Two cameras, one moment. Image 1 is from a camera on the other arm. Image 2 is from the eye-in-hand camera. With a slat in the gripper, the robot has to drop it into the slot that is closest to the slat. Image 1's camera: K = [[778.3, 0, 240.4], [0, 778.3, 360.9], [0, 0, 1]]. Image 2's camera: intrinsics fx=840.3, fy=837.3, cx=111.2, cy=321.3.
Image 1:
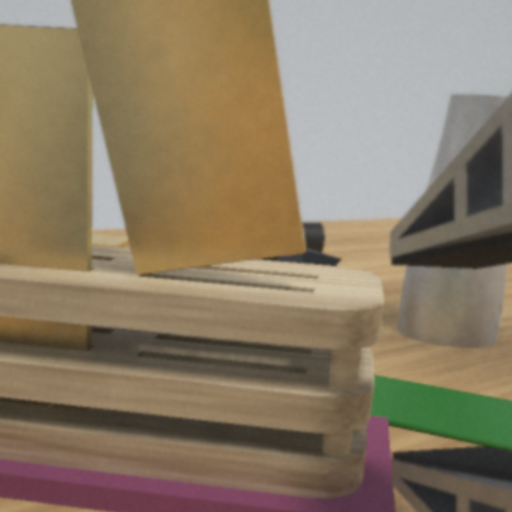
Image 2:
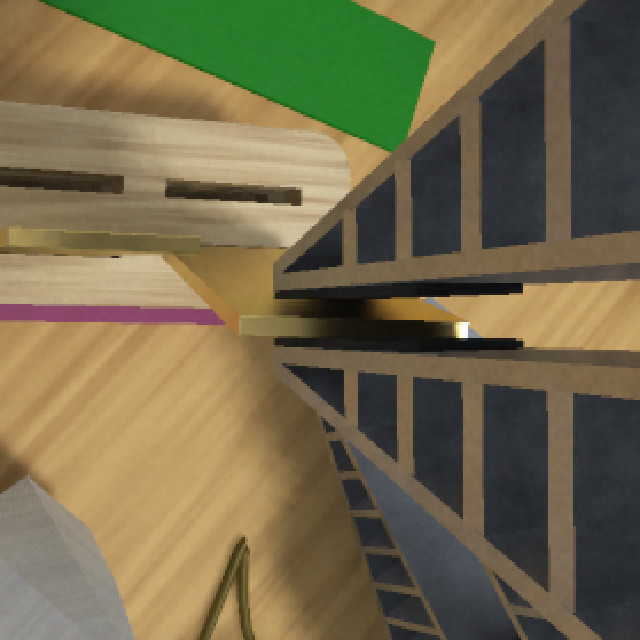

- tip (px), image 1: (220, 262)
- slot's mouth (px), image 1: (226, 282)
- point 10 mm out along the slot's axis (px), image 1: (229, 226)
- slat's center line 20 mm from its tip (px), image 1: (198, 149)
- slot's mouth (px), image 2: (232, 253)
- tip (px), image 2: (235, 253)
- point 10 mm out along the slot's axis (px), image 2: (254, 253)
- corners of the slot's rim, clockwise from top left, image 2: (163, 241), (299, 248), (298, 265), (162, 259)
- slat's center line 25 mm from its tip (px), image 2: (266, 273)
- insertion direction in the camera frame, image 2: [-0.30, -0.07, 0.95]
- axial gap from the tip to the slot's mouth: 3.6 mm
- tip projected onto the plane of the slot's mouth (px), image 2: (227, 253)
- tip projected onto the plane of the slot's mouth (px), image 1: (219, 282)
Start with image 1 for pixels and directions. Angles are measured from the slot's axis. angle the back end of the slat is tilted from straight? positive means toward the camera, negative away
+7°
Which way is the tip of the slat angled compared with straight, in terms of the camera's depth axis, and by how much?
Away from the camera, 7°
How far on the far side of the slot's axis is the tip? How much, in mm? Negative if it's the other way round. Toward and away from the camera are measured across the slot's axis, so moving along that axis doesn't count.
0.2
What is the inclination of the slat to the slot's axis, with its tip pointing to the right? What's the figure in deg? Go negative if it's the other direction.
14
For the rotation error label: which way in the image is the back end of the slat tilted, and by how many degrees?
Left, 14°
